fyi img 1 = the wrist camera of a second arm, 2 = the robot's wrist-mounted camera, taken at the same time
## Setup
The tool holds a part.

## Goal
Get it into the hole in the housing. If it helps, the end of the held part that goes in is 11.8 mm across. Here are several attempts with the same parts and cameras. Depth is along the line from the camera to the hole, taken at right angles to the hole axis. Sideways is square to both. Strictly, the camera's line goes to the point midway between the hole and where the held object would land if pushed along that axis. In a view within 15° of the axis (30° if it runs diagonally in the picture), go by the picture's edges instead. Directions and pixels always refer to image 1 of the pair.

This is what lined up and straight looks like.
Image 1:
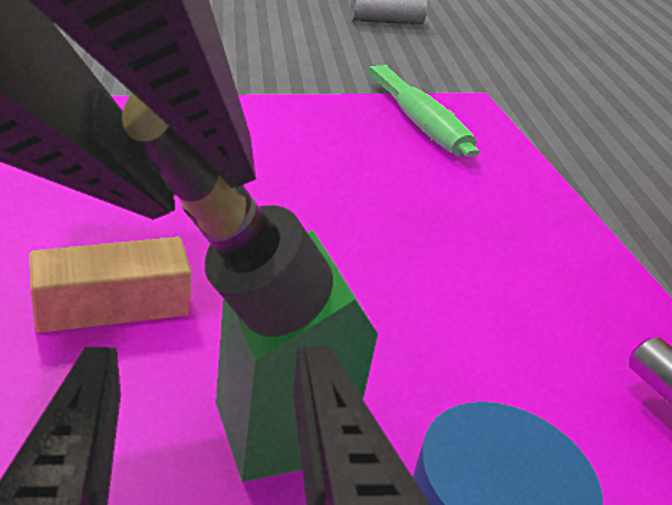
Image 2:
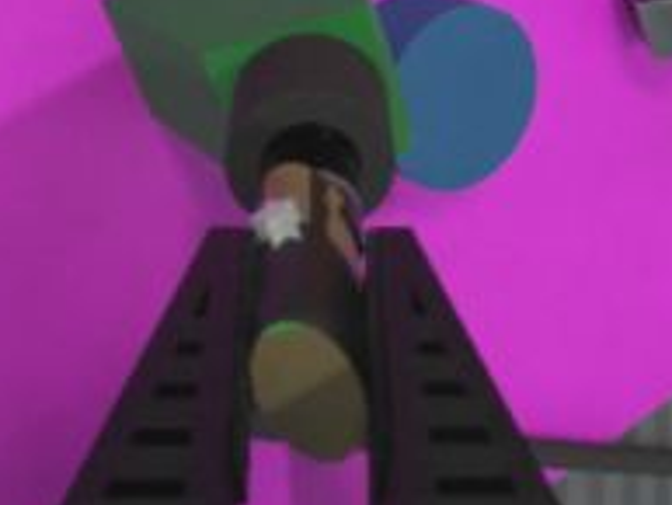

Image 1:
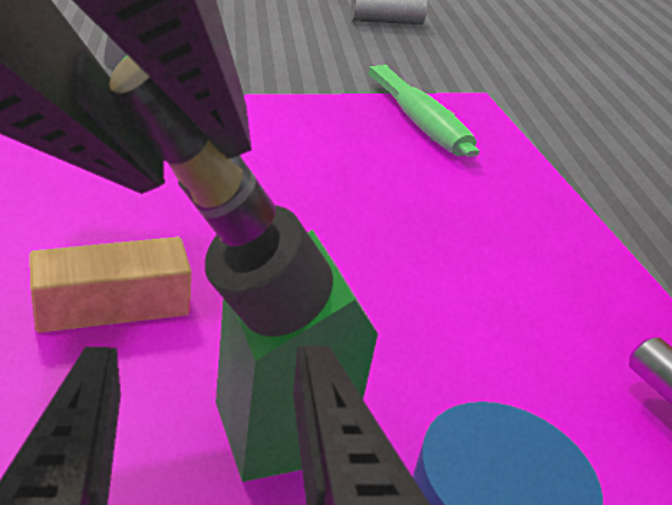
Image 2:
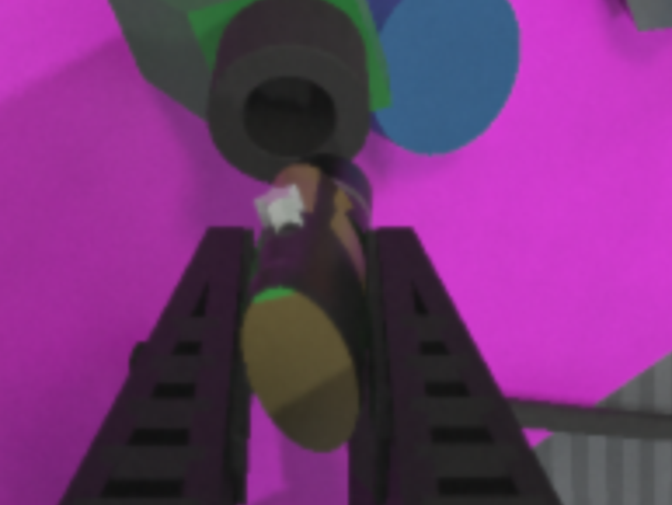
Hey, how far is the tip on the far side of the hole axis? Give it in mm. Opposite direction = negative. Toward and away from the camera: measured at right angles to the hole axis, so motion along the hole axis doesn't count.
-6.3
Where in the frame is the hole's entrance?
(250, 246)
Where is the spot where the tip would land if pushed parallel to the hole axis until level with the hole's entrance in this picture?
(273, 256)
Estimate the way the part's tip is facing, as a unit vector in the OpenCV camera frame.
[0.53, 0.72, 0.44]
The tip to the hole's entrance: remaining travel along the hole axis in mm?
10.3 mm
